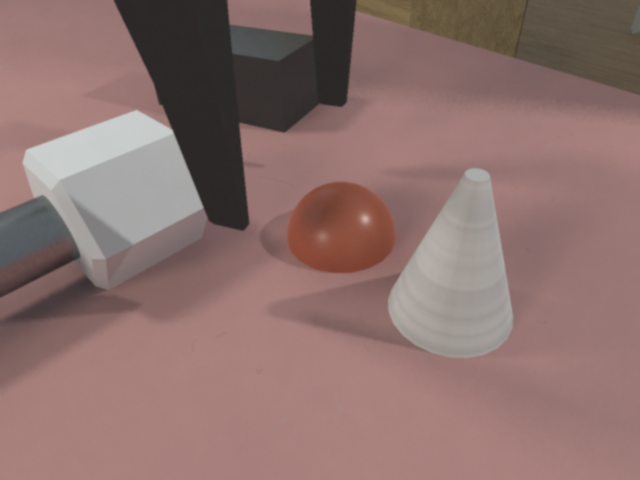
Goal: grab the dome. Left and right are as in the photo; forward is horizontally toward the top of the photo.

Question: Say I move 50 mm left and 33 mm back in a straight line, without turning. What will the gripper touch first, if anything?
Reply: Nothing
